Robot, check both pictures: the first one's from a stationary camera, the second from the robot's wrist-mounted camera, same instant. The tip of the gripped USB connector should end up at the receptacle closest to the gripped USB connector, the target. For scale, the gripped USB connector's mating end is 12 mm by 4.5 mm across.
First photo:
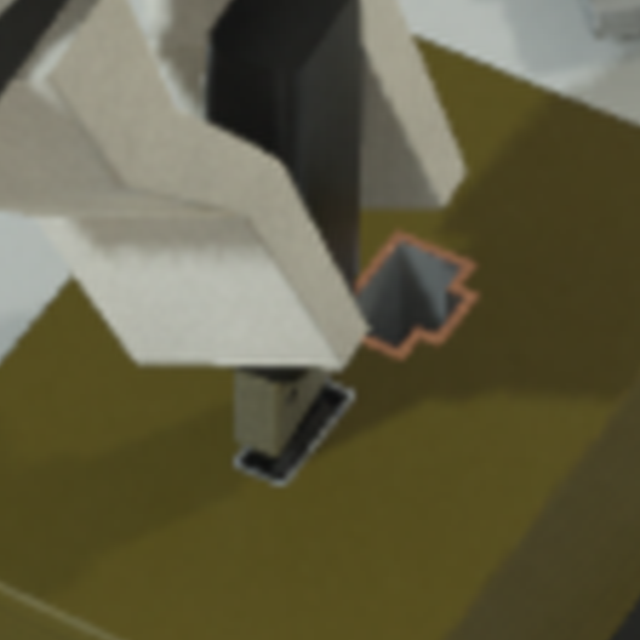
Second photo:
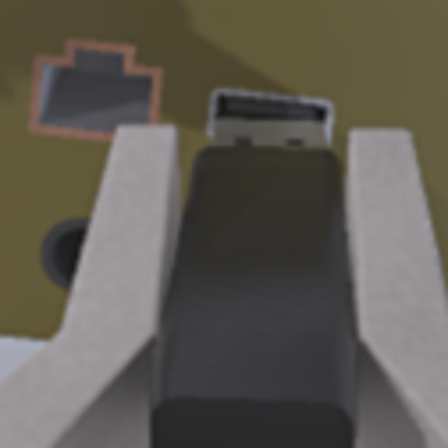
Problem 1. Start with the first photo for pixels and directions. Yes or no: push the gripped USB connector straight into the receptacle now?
No. Swing the gripped USB connector's rear end 3 degrees left, pivoting on its tip. Turn it 6 degrees clockwise, as seen from its rear end. Shift the gripped USB connector 1 mm right. Then guide it straight in.
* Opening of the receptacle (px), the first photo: (294, 428)
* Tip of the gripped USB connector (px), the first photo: (284, 406)
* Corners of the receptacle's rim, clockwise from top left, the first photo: (306, 375), (350, 394), (281, 483), (237, 463)
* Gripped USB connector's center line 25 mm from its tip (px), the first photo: (284, 225)
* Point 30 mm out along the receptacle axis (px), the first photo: (279, 209)
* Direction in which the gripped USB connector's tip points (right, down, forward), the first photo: [0.03, 0.53, 0.85]
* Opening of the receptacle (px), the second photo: (270, 119)
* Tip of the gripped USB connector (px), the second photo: (270, 139)
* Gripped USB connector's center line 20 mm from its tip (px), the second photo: (264, 231)
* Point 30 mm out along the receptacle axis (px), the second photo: (265, 275)
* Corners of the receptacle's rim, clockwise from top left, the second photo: (216, 92), (329, 105), (324, 147), (211, 134)
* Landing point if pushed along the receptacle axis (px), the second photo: (270, 128)
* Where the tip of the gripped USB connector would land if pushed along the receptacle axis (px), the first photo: (285, 426)
